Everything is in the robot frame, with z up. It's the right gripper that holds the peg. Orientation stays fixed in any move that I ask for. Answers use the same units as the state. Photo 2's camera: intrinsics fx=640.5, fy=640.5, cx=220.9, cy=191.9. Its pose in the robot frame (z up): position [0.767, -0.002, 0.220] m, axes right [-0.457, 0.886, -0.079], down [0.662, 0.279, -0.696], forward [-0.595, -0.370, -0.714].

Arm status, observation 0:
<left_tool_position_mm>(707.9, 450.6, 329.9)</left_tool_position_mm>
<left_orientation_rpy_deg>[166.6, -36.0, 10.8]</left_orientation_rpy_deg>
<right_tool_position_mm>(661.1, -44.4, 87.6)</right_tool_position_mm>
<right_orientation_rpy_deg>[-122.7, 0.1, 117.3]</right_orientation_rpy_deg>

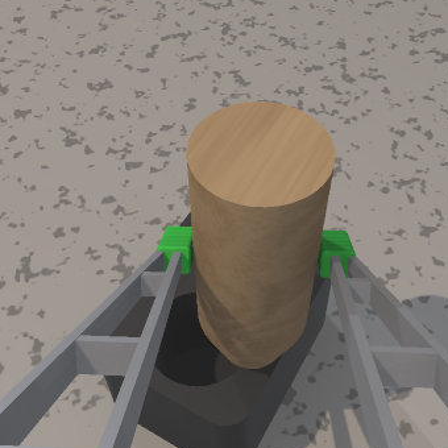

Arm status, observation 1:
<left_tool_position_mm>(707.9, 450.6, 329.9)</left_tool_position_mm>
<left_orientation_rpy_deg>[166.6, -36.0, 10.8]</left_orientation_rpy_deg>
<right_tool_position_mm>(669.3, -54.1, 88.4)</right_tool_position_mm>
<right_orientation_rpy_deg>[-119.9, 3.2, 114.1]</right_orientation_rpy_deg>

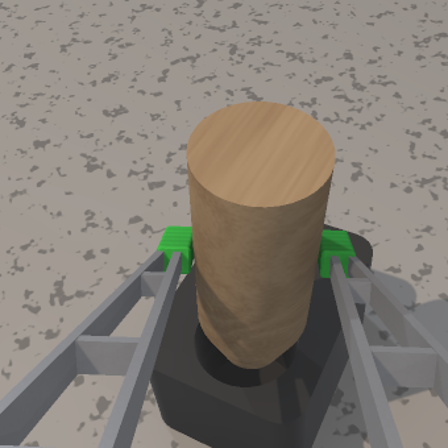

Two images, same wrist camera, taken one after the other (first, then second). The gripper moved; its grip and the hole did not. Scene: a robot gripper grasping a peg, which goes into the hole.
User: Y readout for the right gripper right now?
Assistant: -54.1 mm
